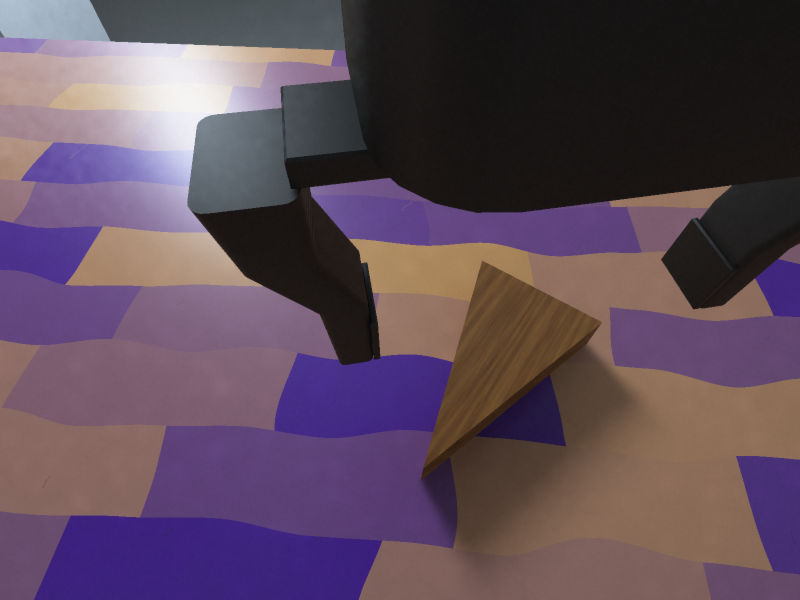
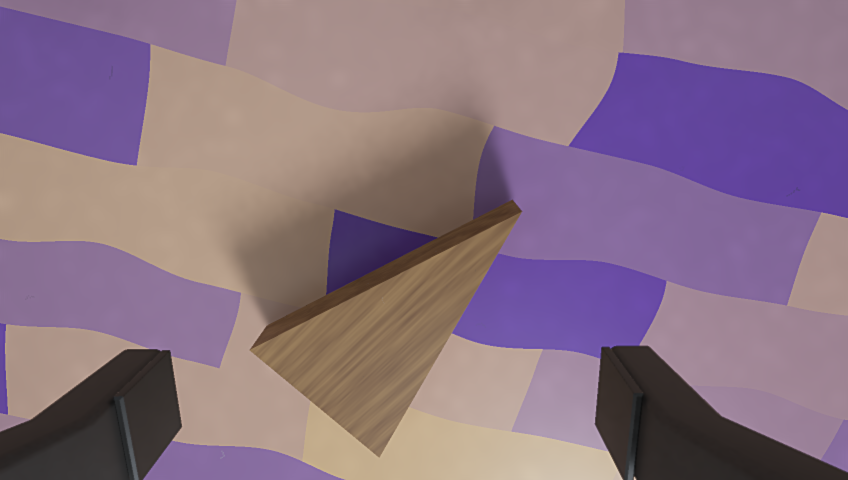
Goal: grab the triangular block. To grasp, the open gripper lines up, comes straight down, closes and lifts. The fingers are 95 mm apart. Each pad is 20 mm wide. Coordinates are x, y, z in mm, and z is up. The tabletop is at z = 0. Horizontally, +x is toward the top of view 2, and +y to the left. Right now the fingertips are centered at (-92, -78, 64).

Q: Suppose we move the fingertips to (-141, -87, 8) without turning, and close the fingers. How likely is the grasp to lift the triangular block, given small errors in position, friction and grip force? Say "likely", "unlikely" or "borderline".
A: borderline

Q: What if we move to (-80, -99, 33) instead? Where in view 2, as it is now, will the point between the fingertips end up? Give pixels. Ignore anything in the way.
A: (468, 288)

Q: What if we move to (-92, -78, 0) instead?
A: (400, 287)

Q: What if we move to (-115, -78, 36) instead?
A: (395, 405)
